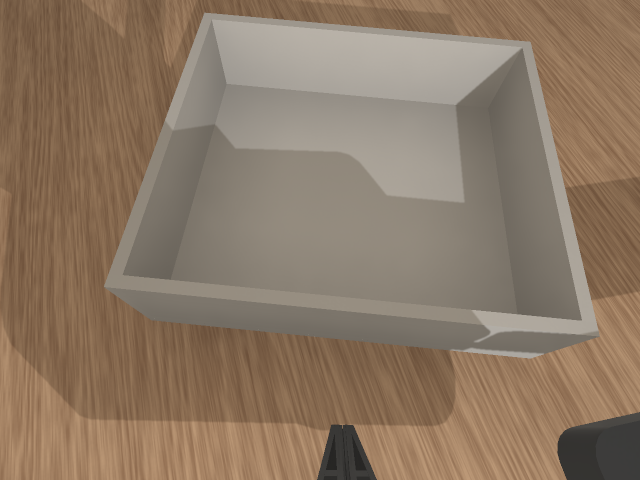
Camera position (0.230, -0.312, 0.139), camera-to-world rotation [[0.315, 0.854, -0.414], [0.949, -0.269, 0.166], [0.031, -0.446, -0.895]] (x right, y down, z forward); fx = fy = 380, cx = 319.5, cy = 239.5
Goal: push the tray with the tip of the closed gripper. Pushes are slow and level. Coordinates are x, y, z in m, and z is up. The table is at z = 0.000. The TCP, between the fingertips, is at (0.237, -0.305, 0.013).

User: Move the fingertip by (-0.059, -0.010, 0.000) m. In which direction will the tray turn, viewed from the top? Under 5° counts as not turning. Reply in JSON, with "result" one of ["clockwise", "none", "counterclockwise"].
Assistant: {"result": "clockwise"}
